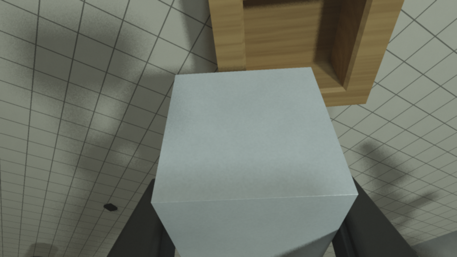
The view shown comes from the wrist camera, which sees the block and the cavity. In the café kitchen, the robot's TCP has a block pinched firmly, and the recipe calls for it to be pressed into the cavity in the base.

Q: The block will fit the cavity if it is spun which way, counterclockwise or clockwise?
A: counterclockwise
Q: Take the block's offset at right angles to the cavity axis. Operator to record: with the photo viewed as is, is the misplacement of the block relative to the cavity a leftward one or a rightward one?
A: Leftward
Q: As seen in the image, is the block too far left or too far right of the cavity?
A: Too far left
